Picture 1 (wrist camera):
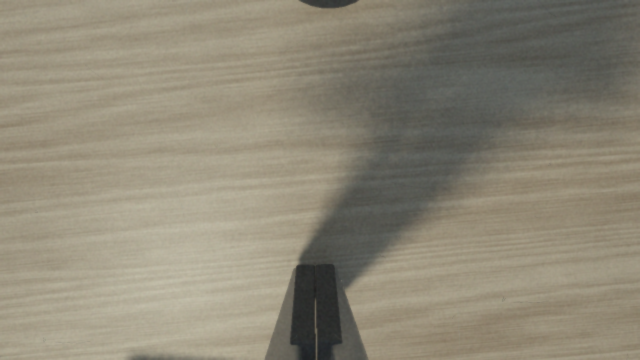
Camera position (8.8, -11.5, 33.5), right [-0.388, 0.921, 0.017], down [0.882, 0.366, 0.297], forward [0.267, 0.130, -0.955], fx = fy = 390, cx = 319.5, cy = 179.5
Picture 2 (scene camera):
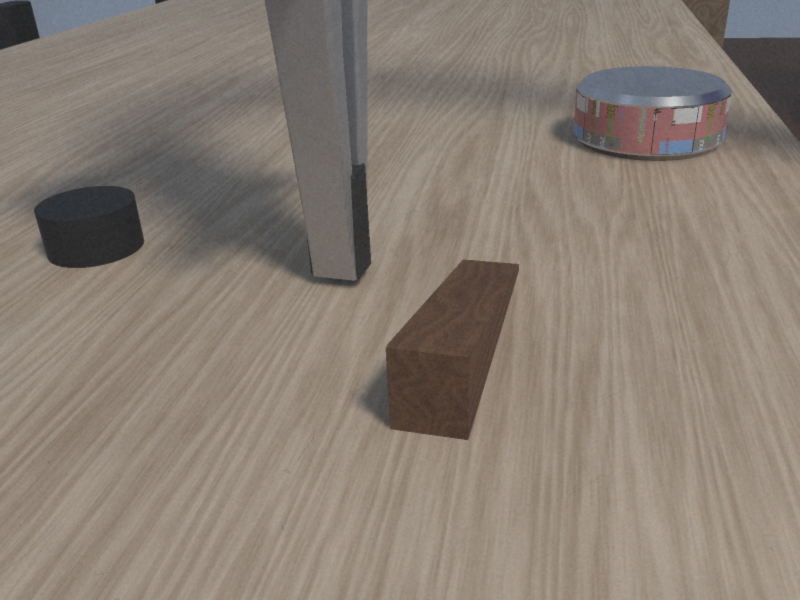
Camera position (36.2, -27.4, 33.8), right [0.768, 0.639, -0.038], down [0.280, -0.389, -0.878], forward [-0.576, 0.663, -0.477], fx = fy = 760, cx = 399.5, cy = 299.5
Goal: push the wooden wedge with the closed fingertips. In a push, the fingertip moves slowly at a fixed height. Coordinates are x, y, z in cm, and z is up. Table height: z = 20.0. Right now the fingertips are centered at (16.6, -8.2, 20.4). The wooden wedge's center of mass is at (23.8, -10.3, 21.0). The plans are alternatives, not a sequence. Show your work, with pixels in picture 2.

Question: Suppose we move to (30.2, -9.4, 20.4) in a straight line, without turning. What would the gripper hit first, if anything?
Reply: Path of the gripper's tip: (341, 269) to (656, 406)
Height above the table: 0.4 cm to 0.4 cm
After 4.0 cm, a finger hits the wooden wedge at (445, 294).
Answer: The wooden wedge

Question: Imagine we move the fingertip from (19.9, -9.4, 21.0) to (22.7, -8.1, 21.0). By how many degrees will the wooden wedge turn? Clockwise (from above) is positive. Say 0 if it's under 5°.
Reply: Center of mass: (456, 335)
Path: (382, 289) to (469, 298)
Looking along the push, its line passes 2.4 cm left of the center of mass.
Pushing on the left turns it clockwise.
Answer: 25

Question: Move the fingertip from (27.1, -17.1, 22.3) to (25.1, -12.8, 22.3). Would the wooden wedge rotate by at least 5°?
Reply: Center of mass: (456, 335)
Path: (399, 452) to (443, 344)
Looking along the push, its line passes 0.2 cm right of the center of mass.
That leaves almost no lever to turn it.
Answer: No

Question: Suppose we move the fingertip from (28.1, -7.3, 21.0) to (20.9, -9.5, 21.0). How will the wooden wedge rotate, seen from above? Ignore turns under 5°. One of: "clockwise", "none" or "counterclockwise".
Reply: Center of mass: (456, 335)
Path: (623, 335) to (403, 300)
Looking along the push, its line passes 1.5 cm right of the center of mass.
Pushing on the right turns it counterclockwise.
Answer: counterclockwise

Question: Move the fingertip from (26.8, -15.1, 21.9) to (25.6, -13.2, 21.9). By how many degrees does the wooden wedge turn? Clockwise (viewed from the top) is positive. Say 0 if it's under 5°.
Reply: Center of mass: (456, 335)
Path: (441, 419) to (448, 369)
The line of the push goes through the center of mass.
That leaves almost no lever to turn it.
Answer: 0

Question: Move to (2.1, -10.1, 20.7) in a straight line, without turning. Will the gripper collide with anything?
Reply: Path of the gripper's tip: (341, 269) to (100, 202)
Height above the table: 0.4 cm to 0.7 cm
After 9.7 cm, a finger hits the cylinder at (134, 195).
Answer: Yes
